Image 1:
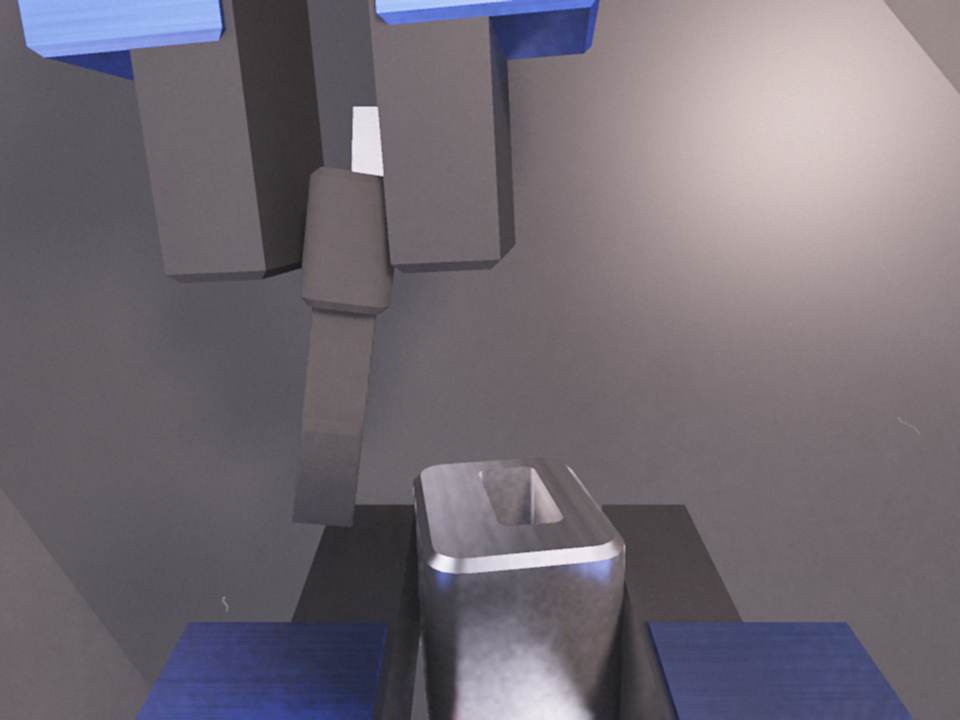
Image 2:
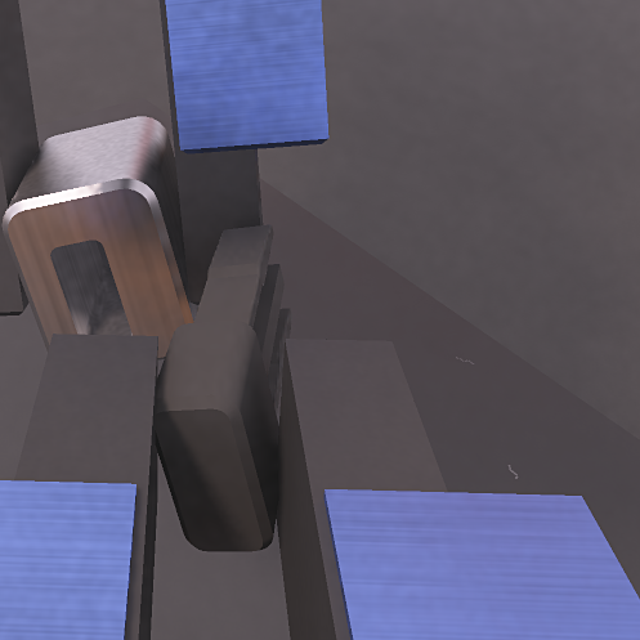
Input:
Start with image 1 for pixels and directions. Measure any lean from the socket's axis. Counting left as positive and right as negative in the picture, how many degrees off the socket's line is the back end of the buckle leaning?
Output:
-9.3°
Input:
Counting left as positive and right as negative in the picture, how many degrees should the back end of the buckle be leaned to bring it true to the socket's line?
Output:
9.3°
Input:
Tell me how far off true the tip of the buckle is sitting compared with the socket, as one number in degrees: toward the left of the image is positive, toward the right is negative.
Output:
9.3°
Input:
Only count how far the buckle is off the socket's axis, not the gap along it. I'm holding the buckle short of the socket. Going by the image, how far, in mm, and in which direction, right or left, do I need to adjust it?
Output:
25.9 mm, right
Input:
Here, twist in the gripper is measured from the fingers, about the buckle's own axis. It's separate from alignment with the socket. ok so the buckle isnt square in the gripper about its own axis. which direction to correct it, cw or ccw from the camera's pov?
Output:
cw
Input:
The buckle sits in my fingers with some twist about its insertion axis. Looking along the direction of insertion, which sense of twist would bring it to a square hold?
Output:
Clockwise
